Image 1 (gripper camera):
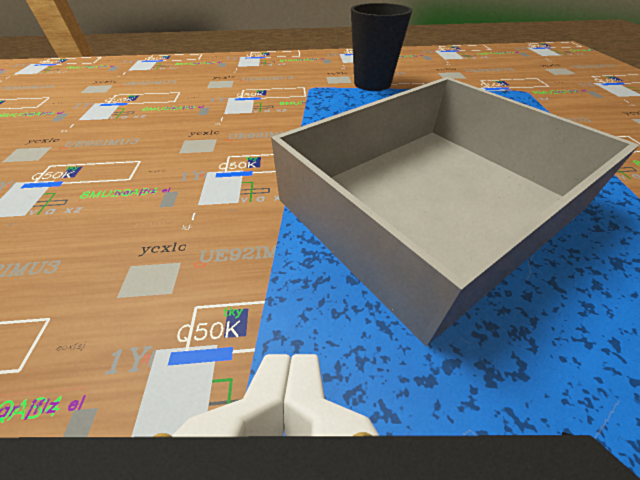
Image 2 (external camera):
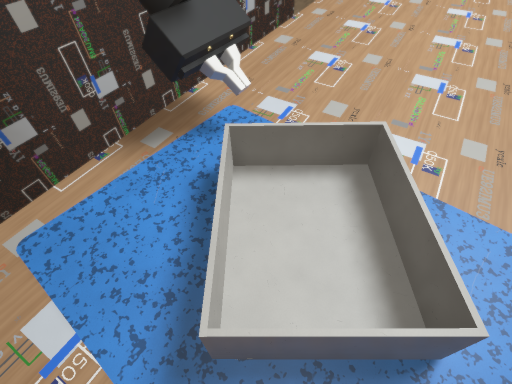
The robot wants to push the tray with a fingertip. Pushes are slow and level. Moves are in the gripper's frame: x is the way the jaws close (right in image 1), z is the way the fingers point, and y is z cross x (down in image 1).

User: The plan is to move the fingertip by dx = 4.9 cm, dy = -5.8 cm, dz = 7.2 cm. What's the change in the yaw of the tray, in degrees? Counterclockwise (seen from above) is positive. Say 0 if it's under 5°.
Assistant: 0
